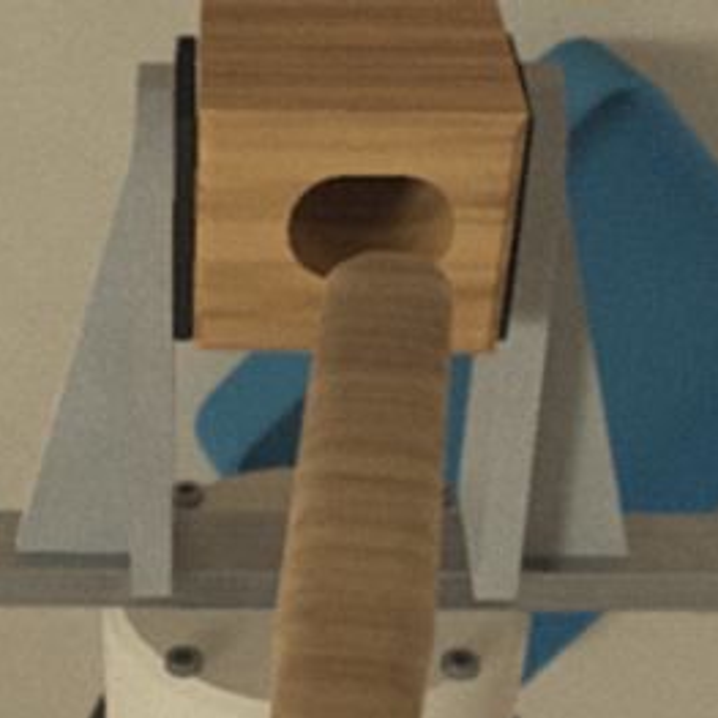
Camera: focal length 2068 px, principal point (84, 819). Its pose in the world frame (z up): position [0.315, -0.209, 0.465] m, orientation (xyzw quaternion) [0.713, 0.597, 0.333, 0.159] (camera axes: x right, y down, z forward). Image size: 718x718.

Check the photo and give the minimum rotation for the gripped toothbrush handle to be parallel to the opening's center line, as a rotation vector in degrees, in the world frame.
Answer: [-6, -2, -1]

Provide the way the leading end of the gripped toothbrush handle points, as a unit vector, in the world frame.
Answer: [-0.03, 0.43, -0.90]

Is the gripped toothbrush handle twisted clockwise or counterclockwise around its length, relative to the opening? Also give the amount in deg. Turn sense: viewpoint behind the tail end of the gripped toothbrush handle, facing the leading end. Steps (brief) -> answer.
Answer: Across its leading end, its midline runs from (352, 269) to (428, 274)
Matched to the opening, that would run from (352, 269) to (428, 274)
So it's rolled about 0°
=> 0°

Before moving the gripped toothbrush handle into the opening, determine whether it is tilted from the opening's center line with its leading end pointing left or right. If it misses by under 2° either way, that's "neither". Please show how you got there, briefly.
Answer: Leading end at (390, 271)
50 mm back along its center line: (356, 608)
If it were straight, that would be at (433, 591)
The difference has a component of 79.2 px left
At about 13.71 px/mm, that's 79.2 / 13.71 = 5.8 mm
Its tail end leans asin(5.8 / 50) = 7° that way, so its leading end points right
=> Right

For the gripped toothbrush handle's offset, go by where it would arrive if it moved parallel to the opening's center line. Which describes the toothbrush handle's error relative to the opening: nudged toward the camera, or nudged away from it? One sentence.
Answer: It's nudged toward the camera.

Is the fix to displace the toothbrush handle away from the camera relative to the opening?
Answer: Yes

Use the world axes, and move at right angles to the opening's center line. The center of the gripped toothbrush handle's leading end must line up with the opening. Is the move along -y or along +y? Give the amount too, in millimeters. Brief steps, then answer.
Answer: Move right ≈ -1.3 mm, along [-0.15, 0.93, 0.33]
Move to the far side ≈ 7.0 mm, along [0.99, 0.14, 0.05]
y: -1.3 × 0.93 + 7.0 × 0.14 = -0.2 mm
=> -y, 0.2 mm

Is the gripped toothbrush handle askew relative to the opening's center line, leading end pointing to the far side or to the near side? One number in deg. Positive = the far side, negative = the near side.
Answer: -1

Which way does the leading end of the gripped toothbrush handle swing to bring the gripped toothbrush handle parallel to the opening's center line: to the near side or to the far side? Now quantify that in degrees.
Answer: Far side, 1°

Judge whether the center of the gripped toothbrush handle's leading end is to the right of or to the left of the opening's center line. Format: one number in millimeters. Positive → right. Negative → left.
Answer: 1.3

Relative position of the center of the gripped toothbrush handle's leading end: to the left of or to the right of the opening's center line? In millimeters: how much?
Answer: Right, 1.3 mm
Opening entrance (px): (370, 229)
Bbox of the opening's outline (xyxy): [288, 174, 454, 281]
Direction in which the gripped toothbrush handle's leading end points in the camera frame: [0.16, -0.69, 0.71]
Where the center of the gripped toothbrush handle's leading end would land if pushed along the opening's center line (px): (375, 162)
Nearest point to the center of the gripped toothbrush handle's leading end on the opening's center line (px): (384, 341)
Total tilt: 7°
